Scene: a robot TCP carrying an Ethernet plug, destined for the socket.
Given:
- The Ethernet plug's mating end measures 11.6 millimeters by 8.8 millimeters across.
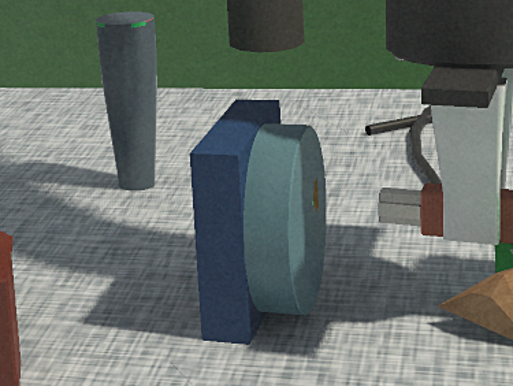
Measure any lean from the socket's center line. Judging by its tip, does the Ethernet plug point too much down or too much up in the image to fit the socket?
up
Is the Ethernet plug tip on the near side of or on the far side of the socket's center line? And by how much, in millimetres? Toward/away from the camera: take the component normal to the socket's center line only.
Can't tell exactly from this view: somewhere between 6.0 mm to the near side and 6.0 mm to the far side. A closer look or another angle would help.
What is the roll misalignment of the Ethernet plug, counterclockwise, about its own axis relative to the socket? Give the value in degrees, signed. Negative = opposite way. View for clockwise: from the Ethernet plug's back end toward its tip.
-2
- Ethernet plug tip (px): (380, 204)
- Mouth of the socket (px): (316, 195)
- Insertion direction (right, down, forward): [-0.91, 0.01, 0.42]
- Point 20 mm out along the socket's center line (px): (370, 198)
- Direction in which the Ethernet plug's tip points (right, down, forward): [-0.90, -0.02, 0.44]
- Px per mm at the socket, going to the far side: 0.5
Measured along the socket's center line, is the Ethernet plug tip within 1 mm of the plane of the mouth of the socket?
No
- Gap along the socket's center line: 23.4 mm
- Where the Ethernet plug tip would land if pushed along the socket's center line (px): (316, 201)
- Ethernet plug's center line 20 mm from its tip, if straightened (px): (437, 207)
